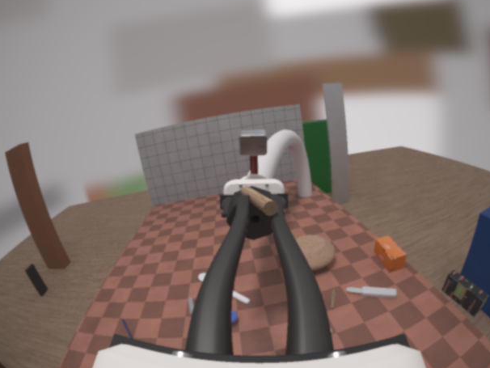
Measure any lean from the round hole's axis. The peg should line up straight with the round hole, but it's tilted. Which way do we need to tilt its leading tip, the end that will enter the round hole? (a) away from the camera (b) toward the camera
b
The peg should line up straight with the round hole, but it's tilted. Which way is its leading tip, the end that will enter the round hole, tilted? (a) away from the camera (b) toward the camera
a
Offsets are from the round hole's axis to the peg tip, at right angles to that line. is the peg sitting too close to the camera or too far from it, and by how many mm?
too close to the camera, 32 mm
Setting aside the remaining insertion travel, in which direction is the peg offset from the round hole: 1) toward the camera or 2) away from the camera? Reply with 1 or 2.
1
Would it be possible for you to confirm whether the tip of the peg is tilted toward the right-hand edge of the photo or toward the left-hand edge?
It is tilted toward the left-hand edge.
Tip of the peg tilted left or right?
Left
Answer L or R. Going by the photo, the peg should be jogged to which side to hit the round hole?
R
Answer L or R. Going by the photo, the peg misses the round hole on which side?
L
